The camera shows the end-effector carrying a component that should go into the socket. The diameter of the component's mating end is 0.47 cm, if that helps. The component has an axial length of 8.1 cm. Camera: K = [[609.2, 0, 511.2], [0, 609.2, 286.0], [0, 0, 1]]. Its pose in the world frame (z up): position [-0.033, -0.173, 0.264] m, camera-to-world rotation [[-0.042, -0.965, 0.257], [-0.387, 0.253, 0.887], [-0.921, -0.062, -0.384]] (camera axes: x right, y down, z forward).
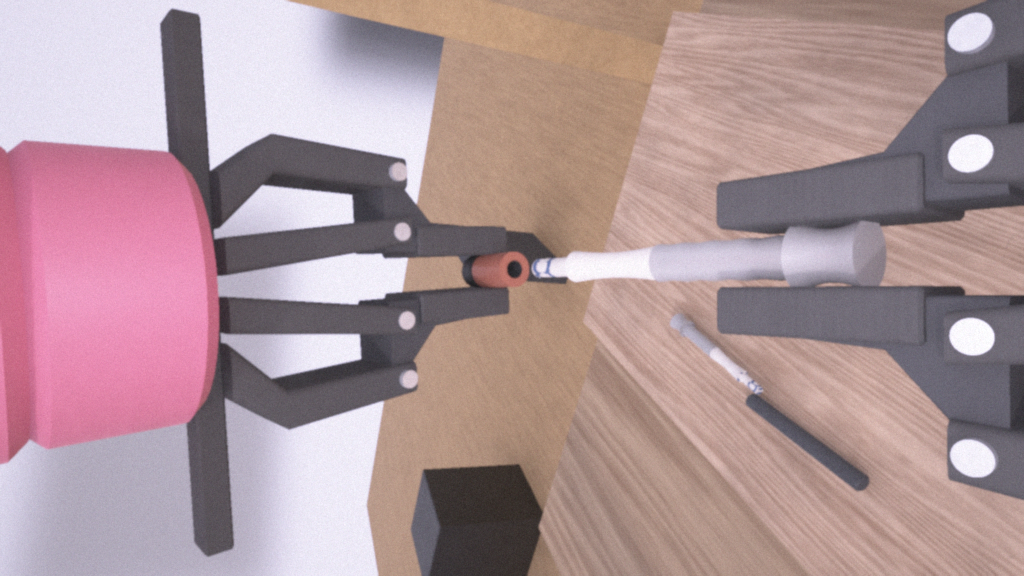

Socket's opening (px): (514, 269)
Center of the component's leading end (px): (538, 268)
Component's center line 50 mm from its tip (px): (699, 261)
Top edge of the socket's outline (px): (514, 260)
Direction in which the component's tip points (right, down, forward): [-0.60, 0.00, 0.80]
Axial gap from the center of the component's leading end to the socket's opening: 12 mm
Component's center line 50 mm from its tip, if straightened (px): (688, 260)
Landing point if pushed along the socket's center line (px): (514, 269)

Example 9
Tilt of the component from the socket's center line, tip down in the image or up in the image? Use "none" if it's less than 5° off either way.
none

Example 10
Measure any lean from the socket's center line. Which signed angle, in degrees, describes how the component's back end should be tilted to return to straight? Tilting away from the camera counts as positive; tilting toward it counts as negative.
-3.9°

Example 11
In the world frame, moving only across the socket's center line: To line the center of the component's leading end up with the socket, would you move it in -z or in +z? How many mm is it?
0 mm

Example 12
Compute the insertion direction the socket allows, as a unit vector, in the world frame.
[0.23, 0.96, 0.17]

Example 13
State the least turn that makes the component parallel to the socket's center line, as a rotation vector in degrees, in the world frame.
[-4, 1, 0]
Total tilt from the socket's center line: 3.9°
